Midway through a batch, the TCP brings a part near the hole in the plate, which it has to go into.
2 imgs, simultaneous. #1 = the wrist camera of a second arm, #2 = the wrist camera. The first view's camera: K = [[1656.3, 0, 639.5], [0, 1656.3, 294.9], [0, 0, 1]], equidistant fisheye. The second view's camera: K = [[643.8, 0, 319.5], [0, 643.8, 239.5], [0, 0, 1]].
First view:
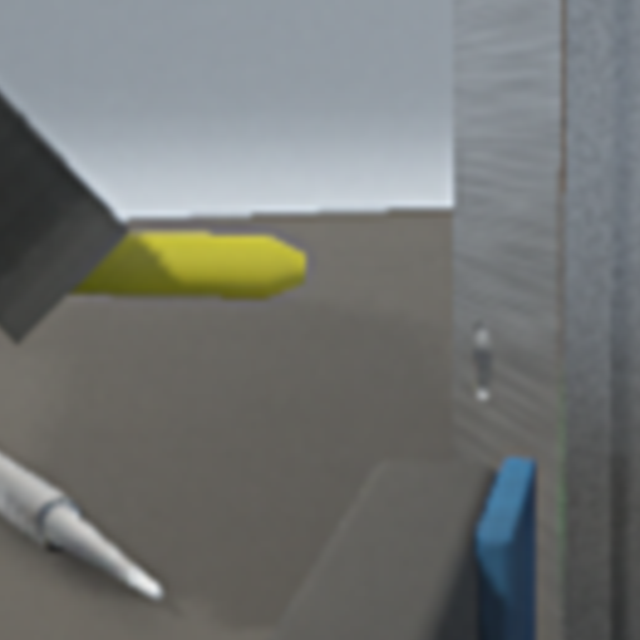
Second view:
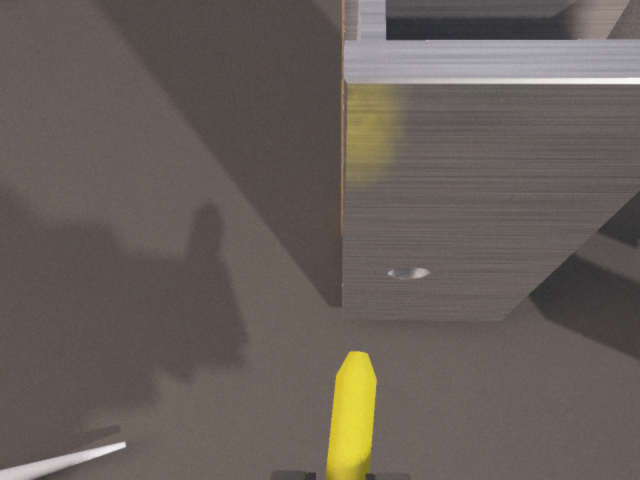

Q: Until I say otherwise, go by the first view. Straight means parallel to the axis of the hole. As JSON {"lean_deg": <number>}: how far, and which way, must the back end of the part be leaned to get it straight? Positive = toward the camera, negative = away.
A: {"lean_deg": 5}
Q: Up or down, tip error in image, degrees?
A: Down 3°
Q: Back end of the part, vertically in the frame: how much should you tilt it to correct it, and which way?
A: 3°, down
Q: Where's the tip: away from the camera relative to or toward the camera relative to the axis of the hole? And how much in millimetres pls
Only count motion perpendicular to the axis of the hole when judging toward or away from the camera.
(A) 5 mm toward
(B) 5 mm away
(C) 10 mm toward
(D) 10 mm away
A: D
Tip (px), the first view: (304, 269)
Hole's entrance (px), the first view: (481, 361)
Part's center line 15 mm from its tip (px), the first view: (181, 266)
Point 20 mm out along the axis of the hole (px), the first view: (314, 367)
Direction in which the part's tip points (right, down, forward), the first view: [0.96, 0.02, 0.27]
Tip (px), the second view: (358, 353)
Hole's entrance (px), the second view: (408, 273)
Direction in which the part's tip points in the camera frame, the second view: [0.11, -0.92, 0.37]
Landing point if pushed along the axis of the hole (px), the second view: (358, 258)
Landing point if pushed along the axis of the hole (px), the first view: (457, 265)
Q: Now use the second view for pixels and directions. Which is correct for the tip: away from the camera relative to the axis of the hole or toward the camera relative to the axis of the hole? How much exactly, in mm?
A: Toward, 11 mm
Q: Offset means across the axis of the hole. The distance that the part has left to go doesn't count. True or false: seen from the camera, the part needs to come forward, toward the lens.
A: False
